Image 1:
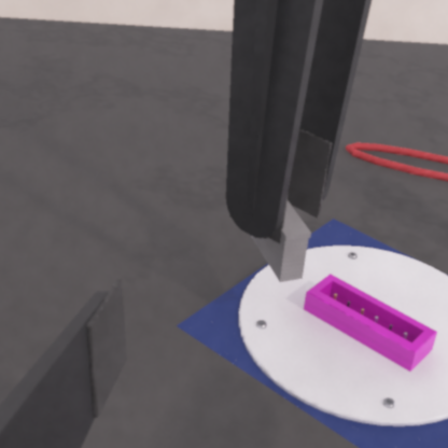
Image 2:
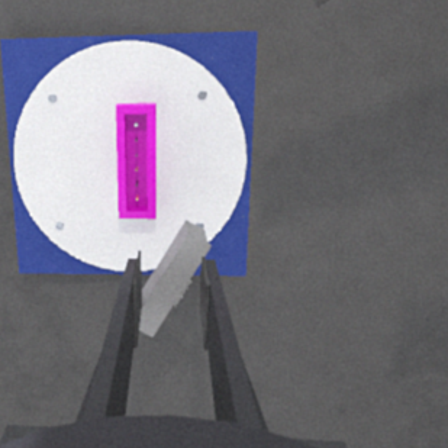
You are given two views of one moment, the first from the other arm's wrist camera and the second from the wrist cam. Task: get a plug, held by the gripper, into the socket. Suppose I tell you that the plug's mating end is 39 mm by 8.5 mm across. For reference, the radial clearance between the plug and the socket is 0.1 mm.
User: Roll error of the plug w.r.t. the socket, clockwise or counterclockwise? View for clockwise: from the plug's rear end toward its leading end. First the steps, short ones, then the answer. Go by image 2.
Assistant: Across its leading end, its midline runs from [159, 260] to [179, 271]
Matched to the socket, that would run from [158, 265] to [180, 266]
So it's rolled about 30° clockwise
So: Clockwise
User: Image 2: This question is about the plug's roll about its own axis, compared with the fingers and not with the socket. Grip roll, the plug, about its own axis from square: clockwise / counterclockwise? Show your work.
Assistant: Across its leading end, its midline runs from [159, 260] to [179, 271]
Square in the fingers, that would run from [158, 265] to [180, 266]
So it's rolled about 30° clockwise
So: Clockwise
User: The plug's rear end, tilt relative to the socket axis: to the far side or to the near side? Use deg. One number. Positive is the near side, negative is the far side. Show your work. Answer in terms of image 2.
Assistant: Leading end at [169, 266]
20 mm back along its center line: [169, 287]
If it were straight, that would be at [169, 287]
The difference has a component of 0.0 px to the near side
At about 2.61 px/mm, that's 0.0 / 2.61 = 0.0 mm
Its rear end leans asin(0.0 / 20) = 0° that way
So: 0
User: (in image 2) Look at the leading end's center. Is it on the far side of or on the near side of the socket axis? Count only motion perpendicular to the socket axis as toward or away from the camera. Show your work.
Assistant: Image 2: leading end at [169, 266], socket at [136, 163]
Image 1: leading end at [270, 248], socket at [370, 310]
Let g be the gap along the axis, d the offset away from image 2's camera, and s the offset to the right in image 2
s ≈ 16.5 mm
In image 2 it looks 34.5 mm out along the axis: 0.2 g + 0.96 d - 0.19 s = 34.5
In image 1 it looks 13.6 mm out along the axis: 0.78 g + 0.31 d - 0.55 s = 13.6
Solving: g = 14.7 mm, d = 36.1 mm
So: Far side
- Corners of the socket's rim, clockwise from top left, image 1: [319, 291], [332, 280], [424, 330], [411, 343]
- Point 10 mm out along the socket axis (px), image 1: [375, 288]
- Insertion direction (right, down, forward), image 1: [-0.05, 0.81, 0.58]
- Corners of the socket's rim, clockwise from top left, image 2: [124, 113], [146, 113], [147, 211], [126, 211]
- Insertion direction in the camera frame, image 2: [0.10, -0.29, 0.95]
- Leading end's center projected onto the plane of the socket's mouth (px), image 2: [169, 253]
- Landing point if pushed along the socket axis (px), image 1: [266, 279]
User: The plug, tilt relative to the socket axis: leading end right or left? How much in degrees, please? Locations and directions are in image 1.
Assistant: 0°
